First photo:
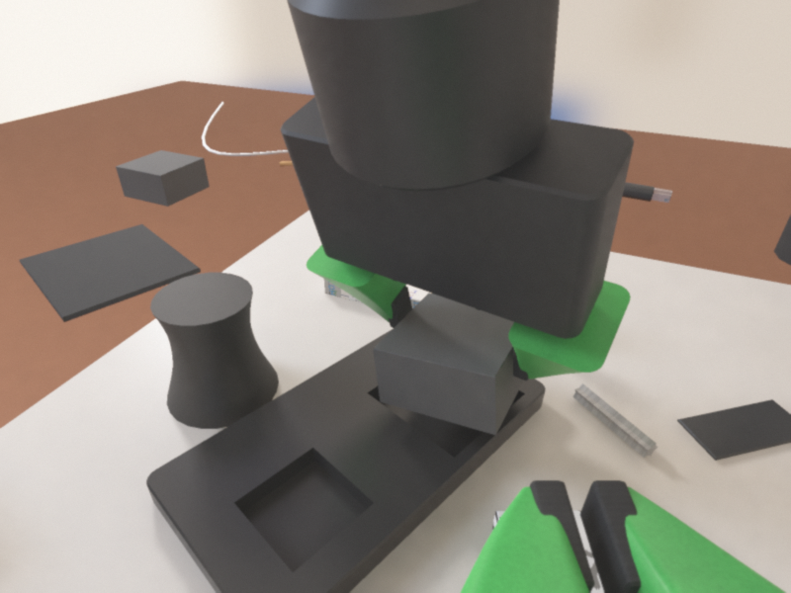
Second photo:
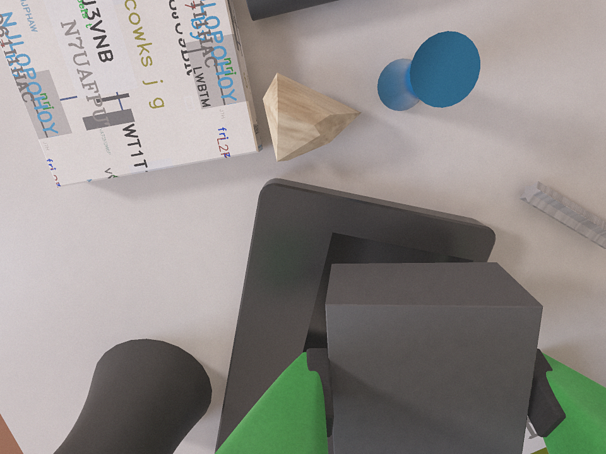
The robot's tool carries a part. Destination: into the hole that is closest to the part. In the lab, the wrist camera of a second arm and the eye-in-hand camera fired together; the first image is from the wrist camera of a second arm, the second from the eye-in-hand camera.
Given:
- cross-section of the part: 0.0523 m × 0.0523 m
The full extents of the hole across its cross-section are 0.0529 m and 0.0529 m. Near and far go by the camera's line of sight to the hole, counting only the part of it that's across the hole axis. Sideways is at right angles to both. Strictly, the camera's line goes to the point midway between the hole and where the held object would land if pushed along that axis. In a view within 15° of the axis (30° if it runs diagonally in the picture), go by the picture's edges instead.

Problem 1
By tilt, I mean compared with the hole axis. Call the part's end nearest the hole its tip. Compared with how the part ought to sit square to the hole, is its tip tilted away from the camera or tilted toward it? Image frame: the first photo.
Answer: Toward it
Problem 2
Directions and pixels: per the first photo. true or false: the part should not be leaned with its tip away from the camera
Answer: false
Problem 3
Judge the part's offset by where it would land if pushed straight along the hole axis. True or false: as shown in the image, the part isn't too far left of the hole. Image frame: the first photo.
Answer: True
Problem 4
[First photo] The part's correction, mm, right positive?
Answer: -5.4 mm
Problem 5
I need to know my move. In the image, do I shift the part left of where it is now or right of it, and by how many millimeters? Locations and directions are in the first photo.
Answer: Left of it, 5.4 mm
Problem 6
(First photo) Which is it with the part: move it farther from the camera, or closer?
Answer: Move it farther from the camera, 4.1 mm.
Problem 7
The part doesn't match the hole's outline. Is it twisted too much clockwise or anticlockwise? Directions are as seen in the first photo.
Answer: anticlockwise
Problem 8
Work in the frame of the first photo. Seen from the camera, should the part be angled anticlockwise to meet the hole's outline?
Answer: No
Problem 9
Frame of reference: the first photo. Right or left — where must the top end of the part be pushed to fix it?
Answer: It must be pushed to the right.
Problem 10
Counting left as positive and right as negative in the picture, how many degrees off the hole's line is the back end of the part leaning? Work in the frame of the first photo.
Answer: 7°
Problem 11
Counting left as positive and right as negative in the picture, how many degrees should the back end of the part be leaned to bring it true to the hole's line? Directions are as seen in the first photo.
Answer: -7°
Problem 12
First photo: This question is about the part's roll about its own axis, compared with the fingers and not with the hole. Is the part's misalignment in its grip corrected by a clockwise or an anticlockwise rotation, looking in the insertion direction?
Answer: Clockwise
